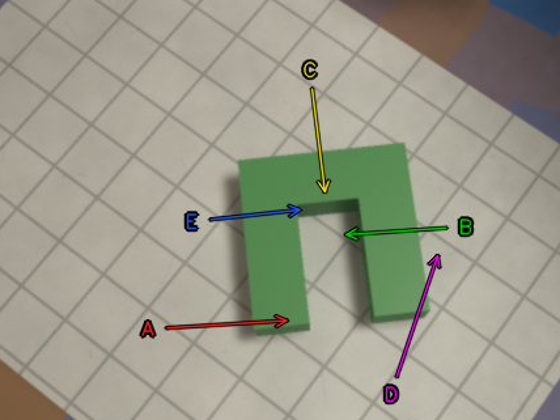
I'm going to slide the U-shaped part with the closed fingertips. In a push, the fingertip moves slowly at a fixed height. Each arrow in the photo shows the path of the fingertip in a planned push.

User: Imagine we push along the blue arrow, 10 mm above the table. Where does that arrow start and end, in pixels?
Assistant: From (210, 219) to (299, 209)

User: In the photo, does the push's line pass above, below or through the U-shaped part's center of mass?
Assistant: Above it

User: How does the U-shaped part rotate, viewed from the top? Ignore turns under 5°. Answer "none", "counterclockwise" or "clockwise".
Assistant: clockwise
